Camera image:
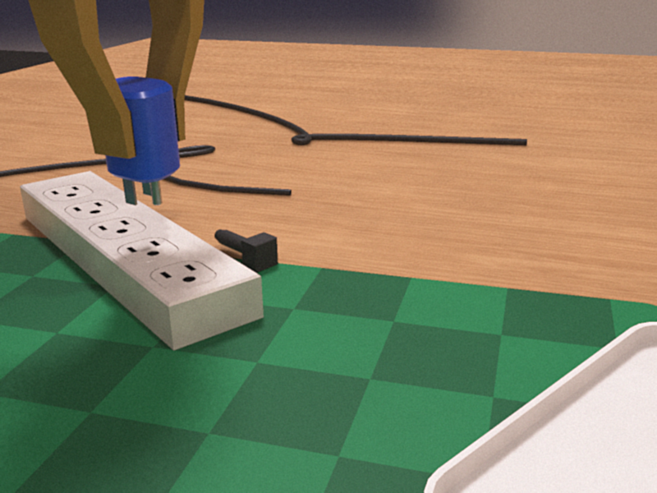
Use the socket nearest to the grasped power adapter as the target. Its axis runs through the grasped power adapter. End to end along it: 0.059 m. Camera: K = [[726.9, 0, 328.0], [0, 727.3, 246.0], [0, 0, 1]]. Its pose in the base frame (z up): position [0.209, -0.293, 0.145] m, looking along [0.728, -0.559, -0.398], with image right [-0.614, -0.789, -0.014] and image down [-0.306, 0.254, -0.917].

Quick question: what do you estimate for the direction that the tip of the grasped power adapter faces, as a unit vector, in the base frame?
[0.06, -0.03, -1.00]
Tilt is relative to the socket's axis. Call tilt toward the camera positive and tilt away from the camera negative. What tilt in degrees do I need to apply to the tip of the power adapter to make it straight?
+4°
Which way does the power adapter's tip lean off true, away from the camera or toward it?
Away
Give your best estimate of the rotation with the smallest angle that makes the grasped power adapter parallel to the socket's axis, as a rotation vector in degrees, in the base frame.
[2, 3, 0]
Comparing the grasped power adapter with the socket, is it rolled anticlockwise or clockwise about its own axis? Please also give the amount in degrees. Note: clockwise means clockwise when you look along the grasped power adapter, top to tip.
Anticlockwise, 23°
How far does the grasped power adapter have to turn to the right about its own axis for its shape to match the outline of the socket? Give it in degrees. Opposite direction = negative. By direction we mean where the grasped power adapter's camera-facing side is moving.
-23
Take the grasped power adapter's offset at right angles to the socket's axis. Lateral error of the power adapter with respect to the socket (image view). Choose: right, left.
Right
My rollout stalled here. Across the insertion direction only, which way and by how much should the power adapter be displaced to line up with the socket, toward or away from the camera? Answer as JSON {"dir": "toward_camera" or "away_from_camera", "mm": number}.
{"dir": "toward_camera", "mm": 4.2}
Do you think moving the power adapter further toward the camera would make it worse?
No
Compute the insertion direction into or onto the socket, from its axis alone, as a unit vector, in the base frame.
[0.00, 0.00, -1.00]
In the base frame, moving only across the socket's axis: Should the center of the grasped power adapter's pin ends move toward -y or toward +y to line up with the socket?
+y
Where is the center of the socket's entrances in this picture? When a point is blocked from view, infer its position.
(147, 249)
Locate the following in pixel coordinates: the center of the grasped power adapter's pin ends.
(148, 201)
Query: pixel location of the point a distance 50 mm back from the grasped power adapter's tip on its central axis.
(135, 103)
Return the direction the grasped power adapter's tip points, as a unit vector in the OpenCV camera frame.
[0.00, 0.89, 0.46]
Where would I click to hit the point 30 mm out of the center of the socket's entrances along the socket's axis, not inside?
(141, 193)
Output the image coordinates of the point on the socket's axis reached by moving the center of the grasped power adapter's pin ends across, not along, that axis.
(142, 205)
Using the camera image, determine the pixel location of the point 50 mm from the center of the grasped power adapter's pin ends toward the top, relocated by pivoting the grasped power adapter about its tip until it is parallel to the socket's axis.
(136, 101)
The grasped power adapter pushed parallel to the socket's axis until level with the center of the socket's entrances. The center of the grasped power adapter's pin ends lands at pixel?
(153, 245)
